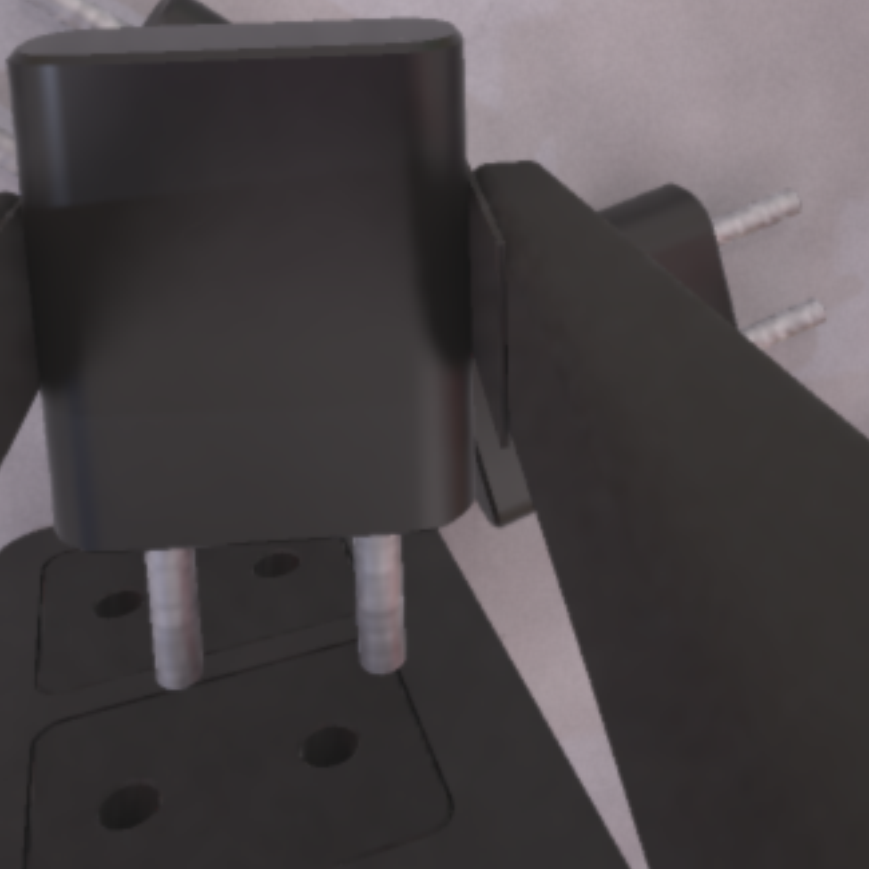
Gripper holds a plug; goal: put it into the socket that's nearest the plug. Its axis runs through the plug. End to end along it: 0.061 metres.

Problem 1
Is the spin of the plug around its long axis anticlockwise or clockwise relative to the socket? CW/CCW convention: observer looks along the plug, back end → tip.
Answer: Clockwise

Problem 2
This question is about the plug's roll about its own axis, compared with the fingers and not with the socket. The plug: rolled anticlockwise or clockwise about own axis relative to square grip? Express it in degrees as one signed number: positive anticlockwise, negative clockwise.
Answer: -3

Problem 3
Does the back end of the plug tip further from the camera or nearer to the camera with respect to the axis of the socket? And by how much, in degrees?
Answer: 3° nearer

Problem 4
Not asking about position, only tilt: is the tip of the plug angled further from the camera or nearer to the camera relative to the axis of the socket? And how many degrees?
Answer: 3° further

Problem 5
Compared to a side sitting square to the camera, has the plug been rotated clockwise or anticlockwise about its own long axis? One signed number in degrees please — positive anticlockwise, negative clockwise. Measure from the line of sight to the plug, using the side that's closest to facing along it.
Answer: -7

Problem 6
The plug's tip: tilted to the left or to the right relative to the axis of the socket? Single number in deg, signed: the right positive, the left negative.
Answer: -2

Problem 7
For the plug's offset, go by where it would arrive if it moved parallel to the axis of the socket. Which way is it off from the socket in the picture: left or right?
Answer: Right

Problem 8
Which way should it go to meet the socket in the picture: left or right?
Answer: Left
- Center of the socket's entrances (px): (231, 772)
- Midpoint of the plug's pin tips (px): (282, 669)
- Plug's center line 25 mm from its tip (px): (266, 427)
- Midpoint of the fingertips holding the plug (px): (259, 259)
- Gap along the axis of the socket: 0.99 cm
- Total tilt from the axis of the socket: 3°
